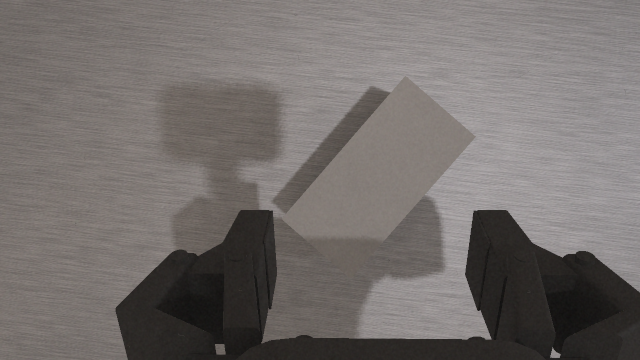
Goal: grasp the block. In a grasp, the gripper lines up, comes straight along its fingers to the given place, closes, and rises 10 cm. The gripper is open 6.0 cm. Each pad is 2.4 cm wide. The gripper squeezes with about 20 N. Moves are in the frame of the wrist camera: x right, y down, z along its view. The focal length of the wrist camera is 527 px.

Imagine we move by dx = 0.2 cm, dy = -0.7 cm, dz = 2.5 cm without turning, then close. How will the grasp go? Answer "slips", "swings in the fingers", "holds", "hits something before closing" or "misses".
misses

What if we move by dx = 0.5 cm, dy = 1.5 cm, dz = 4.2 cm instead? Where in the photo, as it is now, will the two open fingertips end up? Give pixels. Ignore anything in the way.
[295, 268] and [450, 269]

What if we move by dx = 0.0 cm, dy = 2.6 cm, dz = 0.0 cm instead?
[274, 324] and [468, 326]
